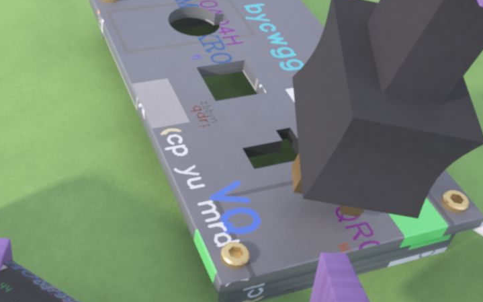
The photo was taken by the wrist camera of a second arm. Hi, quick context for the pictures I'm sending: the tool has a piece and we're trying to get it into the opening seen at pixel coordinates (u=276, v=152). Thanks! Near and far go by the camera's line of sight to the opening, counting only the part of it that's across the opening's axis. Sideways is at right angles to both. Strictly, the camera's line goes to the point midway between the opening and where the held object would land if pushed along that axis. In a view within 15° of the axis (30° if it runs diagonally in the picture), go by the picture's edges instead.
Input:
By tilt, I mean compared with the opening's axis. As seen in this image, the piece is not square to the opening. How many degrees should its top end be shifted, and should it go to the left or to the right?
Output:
8 degrees, to the left
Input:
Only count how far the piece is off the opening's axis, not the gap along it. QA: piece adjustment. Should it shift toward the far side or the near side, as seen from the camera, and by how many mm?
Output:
Far side, 11 mm
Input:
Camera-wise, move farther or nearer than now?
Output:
Farther
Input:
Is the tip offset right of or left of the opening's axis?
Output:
right
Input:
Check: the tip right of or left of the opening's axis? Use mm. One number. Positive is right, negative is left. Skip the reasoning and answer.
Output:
13
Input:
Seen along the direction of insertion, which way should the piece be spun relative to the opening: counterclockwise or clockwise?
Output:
It should be spun counterclockwise.
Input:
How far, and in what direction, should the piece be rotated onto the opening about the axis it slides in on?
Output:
22 degrees counterclockwise
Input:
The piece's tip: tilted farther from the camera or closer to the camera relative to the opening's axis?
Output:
farther
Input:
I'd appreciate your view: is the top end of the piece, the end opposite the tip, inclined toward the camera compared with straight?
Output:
Yes
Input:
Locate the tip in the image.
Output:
(323, 185)
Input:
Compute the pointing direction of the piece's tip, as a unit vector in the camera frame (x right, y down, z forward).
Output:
[-0.20, 0.62, 0.76]
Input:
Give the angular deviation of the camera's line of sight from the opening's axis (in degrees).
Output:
47°
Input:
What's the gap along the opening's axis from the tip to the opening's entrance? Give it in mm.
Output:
4 mm
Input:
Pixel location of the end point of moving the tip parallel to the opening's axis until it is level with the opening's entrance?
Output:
(318, 198)
